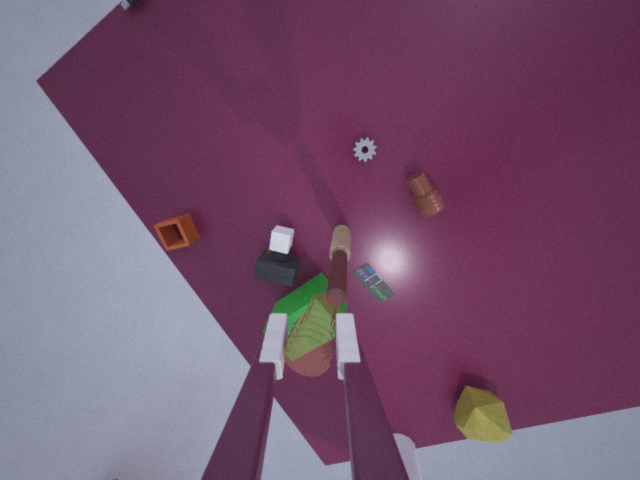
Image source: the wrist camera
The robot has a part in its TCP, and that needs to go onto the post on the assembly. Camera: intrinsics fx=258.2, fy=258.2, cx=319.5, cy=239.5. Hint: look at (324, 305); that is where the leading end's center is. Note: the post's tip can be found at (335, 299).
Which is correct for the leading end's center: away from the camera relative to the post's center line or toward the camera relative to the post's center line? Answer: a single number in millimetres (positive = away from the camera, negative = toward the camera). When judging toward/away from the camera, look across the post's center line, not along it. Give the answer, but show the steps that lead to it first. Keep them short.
Leading end at (324, 305), post at (335, 299)
Gap along the axis ≈ 12.5 mm
Pushed straight on, it lands at (326, 293)
Its miss has a component of 4.0 px toward the camera
Scale that way ≈ 1.33 px/mm
Offset = 4.0 / 1.33 = 3.0 mm
Answer: -3.0
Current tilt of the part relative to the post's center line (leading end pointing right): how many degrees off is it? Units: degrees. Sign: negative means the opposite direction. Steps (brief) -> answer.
Leading end at (324, 305)
30 mm back along its center line: (310, 344)
If it were straight, that would be at (318, 342)
The difference has a component of 8.0 px left
At about 2.06 px/mm, that's 8.0 / 2.06 = 3.9 mm
Its rear end leans asin(3.9 / 30) = 7° that way, so its leading end points right
Answer: 7
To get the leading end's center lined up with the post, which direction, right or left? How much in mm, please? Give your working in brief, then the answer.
Leading end at (324, 305), post at (335, 299)
Gap along the axis ≈ 12.5 mm
Pushed straight on, it lands at (326, 293)
Its miss has a component of 9.8 px left
Scale that way ≈ 1.57 px/mm
Offset = 9.8 / 1.57 = 6.2 mm
Answer: 6.2 mm right
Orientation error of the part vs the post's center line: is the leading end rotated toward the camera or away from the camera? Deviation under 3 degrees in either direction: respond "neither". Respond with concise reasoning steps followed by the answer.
Leading end at (324, 305)
30 mm back along its center line: (310, 344)
If it were straight, that would be at (318, 342)
The difference has a component of 3.9 px away from the camera
At about 1.6 px/mm, that's 3.9 / 1.6 = 2.4 mm
Its rear end leans asin(2.4 / 30) = 5° that way, so its leading end points toward the camera
Answer: Toward
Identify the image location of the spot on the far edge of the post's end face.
(334, 305)
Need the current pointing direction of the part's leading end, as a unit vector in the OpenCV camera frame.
[0.25, -0.42, 0.88]
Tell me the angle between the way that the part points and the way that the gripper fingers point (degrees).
14
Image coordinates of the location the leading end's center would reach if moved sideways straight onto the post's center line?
(334, 311)
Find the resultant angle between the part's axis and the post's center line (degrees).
9
